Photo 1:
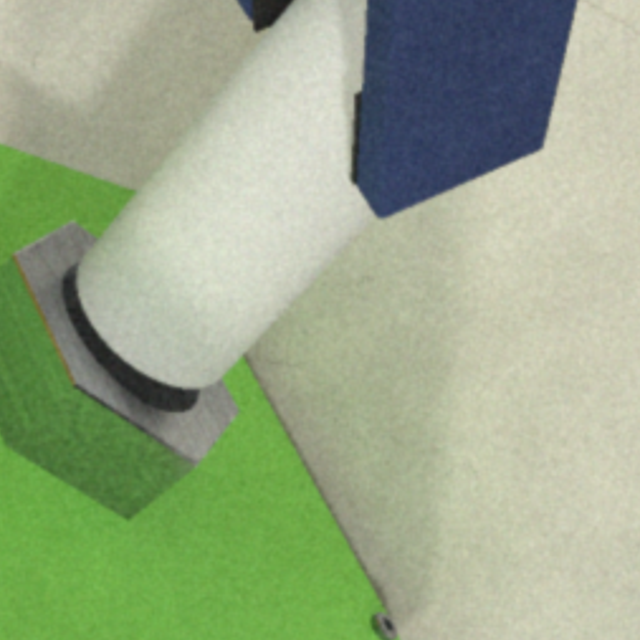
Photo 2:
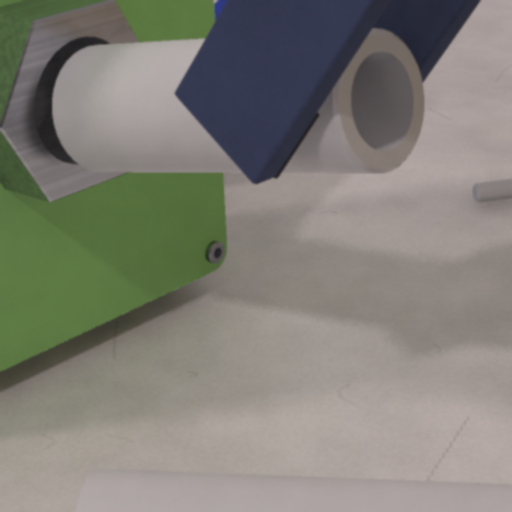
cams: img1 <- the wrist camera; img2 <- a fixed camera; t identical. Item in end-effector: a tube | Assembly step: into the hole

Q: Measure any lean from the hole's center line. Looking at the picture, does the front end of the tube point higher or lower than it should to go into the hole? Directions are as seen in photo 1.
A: lower
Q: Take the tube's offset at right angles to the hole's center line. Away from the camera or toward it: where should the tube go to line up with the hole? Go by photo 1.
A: Toward it
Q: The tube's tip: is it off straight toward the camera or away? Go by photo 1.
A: Away, by 10°.
